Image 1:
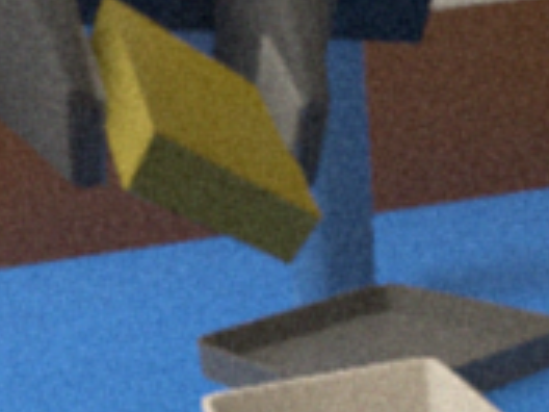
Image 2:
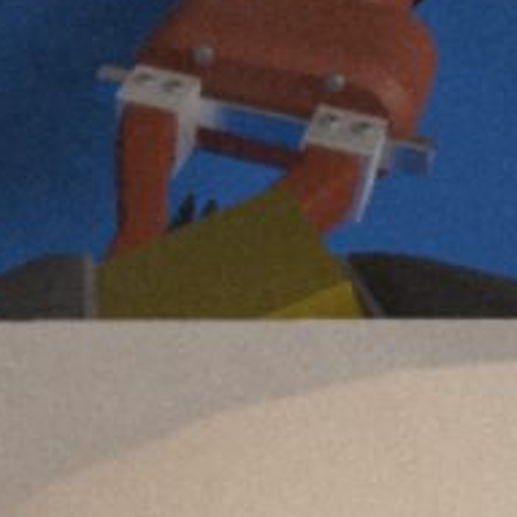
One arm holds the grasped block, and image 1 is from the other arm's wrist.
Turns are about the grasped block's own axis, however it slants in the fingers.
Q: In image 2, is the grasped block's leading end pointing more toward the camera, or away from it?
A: away

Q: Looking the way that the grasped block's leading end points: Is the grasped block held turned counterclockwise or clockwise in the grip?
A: counterclockwise

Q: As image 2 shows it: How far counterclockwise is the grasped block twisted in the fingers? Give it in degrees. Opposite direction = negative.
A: +25

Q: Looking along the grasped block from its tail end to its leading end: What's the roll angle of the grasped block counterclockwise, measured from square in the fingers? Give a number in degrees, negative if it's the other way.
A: +25
